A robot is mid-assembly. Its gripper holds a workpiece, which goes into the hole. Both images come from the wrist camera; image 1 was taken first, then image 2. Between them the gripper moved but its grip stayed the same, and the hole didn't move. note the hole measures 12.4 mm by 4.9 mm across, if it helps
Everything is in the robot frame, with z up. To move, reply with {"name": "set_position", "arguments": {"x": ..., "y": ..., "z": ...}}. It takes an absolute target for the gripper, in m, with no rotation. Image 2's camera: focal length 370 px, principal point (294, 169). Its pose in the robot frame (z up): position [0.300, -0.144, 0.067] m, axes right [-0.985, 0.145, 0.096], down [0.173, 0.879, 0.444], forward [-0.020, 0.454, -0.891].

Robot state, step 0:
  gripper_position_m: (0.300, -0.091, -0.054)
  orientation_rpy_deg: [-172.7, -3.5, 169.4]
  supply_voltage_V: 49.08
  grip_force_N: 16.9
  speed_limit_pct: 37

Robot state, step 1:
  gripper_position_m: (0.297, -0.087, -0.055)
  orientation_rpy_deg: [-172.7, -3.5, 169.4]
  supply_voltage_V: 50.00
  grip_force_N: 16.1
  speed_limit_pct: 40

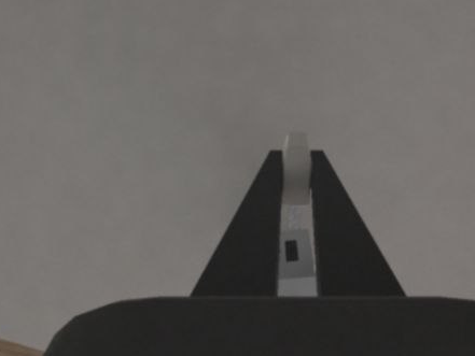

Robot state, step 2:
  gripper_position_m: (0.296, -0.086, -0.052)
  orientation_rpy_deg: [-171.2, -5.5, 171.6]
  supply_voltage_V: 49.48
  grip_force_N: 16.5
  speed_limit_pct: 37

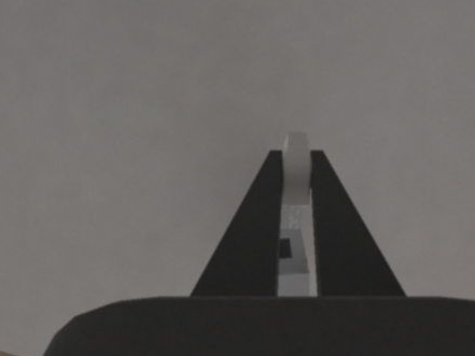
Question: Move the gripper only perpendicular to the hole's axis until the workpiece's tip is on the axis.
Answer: {"name": "set_position", "arguments": {"x": 0.300, "y": -0.087, "z": -0.051}}

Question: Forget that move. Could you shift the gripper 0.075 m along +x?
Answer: {"name": "set_position", "arguments": {"x": 0.371, "y": -0.086, "z": -0.052}}

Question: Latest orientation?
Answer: [-171.2, -5.5, 171.6]
